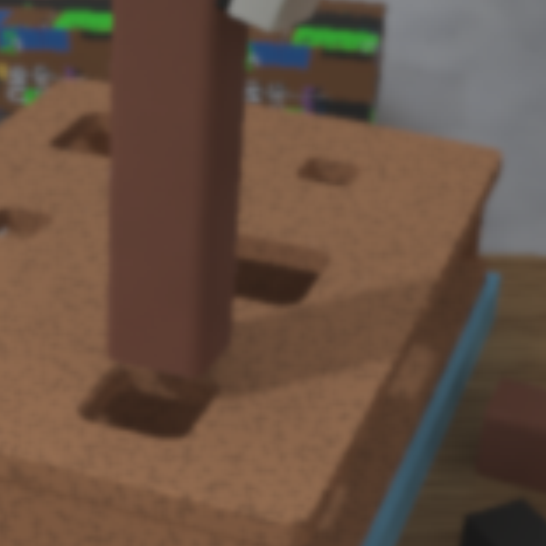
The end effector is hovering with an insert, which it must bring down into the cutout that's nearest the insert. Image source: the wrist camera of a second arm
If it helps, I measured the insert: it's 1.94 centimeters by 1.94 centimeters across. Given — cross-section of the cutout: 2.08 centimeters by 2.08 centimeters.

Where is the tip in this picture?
(169, 347)
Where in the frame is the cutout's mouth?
(149, 399)
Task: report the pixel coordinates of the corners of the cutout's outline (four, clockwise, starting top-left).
(121, 361), (222, 383), (181, 440), (75, 415)
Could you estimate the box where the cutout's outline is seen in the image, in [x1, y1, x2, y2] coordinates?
[75, 361, 222, 440]
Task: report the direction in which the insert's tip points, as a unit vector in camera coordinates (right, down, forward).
[-0.02, 0.80, 0.59]
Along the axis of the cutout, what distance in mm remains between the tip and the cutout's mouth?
6 mm
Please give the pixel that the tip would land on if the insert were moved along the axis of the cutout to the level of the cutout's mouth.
(169, 375)
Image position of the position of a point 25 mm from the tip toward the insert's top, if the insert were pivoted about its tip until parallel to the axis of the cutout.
(170, 228)
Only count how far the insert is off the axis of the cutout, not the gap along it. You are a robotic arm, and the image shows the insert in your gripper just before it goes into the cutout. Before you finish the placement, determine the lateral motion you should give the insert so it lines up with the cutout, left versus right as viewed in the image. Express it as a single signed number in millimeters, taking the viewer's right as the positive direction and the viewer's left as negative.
-4 mm
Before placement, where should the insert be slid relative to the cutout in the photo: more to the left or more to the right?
It should be slid more to the left.
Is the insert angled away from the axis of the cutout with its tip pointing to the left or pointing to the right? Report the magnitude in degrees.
1° left
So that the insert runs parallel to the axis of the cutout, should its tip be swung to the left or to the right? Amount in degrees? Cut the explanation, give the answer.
1° right
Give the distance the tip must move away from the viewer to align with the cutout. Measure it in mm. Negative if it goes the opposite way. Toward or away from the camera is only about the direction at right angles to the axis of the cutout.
-9
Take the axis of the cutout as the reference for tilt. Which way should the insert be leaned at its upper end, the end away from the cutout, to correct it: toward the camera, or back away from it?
Toward the camera
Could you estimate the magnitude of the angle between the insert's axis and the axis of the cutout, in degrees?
4
